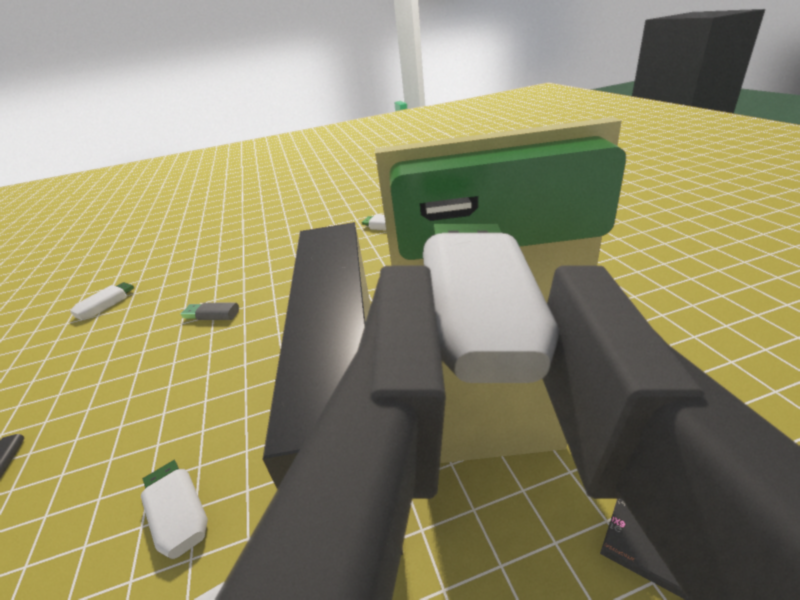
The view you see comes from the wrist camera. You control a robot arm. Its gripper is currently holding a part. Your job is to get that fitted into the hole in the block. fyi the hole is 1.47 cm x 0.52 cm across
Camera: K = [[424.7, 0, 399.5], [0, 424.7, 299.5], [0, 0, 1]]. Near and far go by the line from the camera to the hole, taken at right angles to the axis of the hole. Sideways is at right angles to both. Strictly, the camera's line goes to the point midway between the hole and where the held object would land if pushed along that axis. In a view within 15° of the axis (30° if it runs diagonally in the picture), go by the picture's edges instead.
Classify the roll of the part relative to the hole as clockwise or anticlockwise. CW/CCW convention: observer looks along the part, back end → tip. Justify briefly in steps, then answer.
Across its tip, its midline runs from (433, 232) to (496, 232)
Matched to the hole, that would run from (433, 235) to (496, 229)
So it's rolled about 7° clockwise
So: Clockwise
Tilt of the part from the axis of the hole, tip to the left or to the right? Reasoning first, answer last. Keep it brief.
Tip at (464, 232)
30 mm back along its center line: (486, 312)
If it were straight, that would be at (495, 311)
The difference has a component of 8.8 px to the left
At about 6.19 px/mm, that's 8.8 / 6.19 = 1.4 mm
Its back end leans asin(1.4 / 30) = 3° that way, so its tip points to the right
So: Right
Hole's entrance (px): (449, 209)
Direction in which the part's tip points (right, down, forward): [0.00, -0.57, 0.82]
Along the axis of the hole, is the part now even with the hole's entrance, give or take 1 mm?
No
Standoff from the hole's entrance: 14.5 mm
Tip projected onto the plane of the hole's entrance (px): (454, 207)
